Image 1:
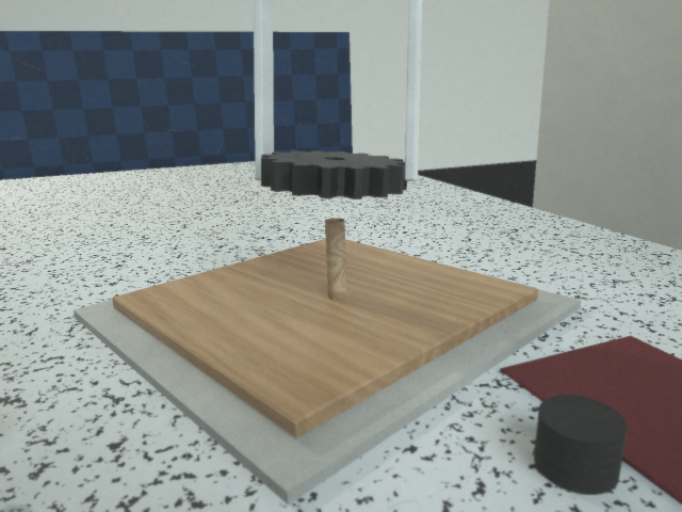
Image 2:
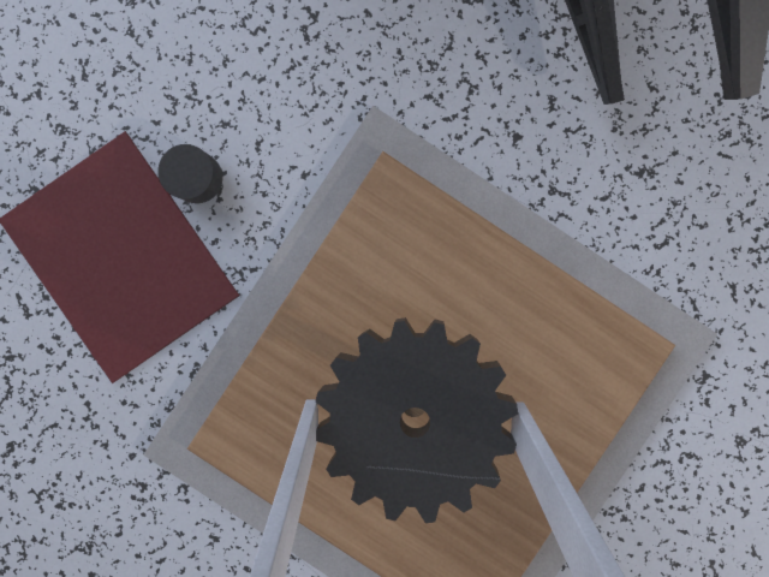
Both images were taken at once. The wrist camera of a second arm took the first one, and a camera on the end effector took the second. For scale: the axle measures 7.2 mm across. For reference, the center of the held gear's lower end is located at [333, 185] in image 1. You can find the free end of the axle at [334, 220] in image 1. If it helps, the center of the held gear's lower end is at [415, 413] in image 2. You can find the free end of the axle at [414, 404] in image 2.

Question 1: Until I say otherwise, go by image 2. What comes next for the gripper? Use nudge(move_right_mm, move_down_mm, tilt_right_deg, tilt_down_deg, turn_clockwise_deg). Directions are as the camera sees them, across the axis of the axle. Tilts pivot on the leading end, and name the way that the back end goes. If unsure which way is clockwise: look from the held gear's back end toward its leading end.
nudge(0.1, 0.0, 4, -2, 0)
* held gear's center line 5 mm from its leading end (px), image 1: [334, 171]
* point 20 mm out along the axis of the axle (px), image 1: [332, 163]
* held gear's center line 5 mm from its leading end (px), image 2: [415, 418]
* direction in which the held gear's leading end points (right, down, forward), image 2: [0.07, -0.04, 1.00]
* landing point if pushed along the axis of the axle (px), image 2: [413, 404]
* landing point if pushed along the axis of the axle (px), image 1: [335, 220]
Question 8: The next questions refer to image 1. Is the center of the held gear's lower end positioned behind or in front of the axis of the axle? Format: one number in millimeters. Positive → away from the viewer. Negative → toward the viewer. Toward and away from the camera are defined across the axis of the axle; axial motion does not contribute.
0
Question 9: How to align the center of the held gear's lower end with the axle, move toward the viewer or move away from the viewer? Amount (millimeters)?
0 mm
